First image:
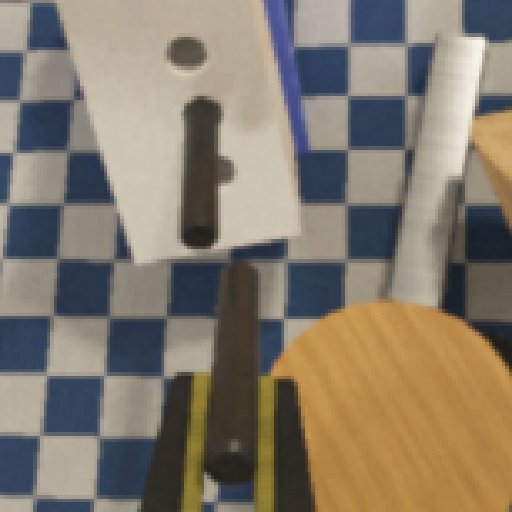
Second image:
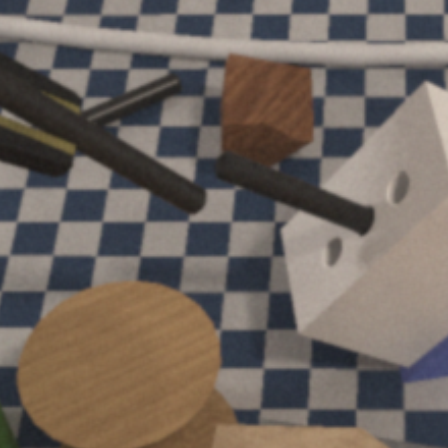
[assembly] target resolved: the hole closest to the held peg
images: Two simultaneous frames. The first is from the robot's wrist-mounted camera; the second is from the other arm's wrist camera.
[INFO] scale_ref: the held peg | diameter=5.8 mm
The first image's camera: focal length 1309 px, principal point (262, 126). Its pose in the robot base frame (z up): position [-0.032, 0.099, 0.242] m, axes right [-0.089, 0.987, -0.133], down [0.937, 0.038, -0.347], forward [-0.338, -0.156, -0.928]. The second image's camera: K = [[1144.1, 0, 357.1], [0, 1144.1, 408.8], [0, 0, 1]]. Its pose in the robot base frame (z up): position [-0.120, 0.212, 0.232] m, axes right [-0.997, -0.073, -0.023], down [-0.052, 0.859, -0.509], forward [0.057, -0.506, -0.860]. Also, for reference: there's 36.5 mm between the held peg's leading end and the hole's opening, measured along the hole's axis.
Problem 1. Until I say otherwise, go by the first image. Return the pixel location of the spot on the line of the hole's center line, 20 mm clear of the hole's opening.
(216, 239)
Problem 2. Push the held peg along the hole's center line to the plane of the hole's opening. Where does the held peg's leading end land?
(237, 149)
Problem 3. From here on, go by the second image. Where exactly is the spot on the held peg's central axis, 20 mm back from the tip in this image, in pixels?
(119, 156)
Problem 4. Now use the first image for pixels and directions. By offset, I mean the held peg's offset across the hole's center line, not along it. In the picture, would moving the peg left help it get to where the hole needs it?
Yes
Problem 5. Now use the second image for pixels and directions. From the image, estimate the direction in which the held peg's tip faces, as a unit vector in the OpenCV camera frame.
[0.63, 0.29, 0.72]
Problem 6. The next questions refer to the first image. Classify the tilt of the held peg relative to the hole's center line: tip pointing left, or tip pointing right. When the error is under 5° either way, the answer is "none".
none
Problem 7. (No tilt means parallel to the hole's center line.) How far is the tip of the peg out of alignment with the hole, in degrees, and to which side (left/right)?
2 degrees, right
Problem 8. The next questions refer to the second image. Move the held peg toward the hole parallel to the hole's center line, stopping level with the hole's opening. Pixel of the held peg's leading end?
(345, 256)
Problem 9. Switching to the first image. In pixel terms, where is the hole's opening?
(216, 172)
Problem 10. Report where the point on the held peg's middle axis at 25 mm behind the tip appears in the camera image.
(235, 358)
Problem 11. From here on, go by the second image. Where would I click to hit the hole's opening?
(332, 251)
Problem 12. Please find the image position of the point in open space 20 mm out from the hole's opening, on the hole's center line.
(256, 223)
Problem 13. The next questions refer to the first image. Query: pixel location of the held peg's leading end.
(239, 277)
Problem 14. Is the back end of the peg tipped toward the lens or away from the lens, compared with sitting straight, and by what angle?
Toward the lens, 12°
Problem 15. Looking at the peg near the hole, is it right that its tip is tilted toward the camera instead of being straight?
No
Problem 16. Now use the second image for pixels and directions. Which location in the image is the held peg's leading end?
(199, 203)
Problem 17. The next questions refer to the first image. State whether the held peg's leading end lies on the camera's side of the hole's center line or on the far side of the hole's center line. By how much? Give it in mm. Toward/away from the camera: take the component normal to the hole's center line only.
4.6 mm to the camera's side
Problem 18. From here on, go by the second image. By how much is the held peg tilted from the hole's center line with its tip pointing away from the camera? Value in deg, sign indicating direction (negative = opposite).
9
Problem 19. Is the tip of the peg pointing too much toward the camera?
No
